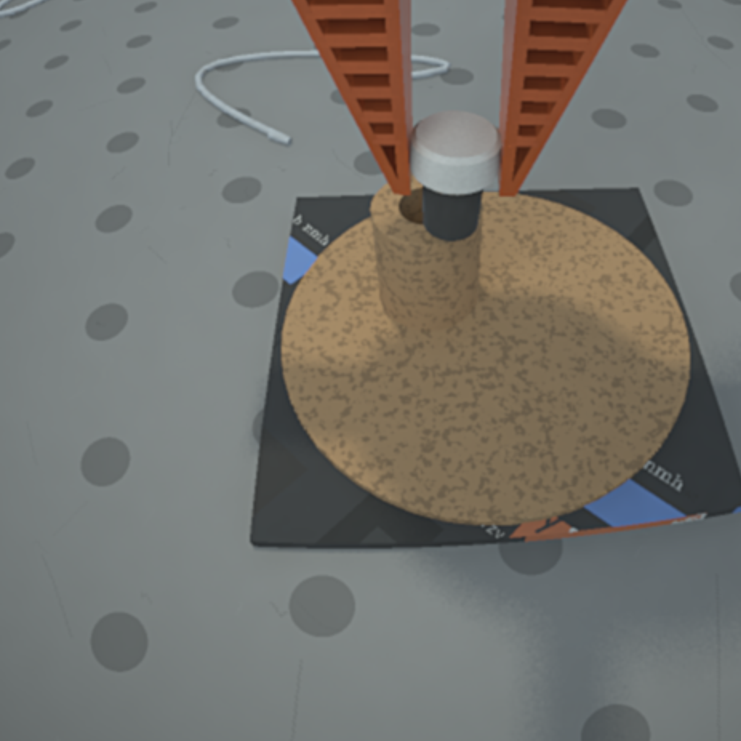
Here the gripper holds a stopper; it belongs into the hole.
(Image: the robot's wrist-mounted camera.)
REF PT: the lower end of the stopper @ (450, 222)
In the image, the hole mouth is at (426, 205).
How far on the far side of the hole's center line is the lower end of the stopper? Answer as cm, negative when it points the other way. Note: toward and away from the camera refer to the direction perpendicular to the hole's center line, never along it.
-1.1
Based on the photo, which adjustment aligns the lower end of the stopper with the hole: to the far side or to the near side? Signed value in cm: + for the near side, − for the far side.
-1.1
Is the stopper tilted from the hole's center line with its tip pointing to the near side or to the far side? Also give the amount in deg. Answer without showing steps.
0°
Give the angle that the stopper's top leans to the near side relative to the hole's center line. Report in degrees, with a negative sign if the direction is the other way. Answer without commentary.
0
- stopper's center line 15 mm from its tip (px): (454, 166)
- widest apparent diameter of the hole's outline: 57 px
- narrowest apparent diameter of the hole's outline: 38 px
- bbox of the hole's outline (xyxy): [398, 187, 455, 225]
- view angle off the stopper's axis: 47°
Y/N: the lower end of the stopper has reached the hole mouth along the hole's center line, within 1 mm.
no
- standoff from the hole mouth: 0.5 cm
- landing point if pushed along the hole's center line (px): (450, 238)
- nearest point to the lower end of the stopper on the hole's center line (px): (426, 188)
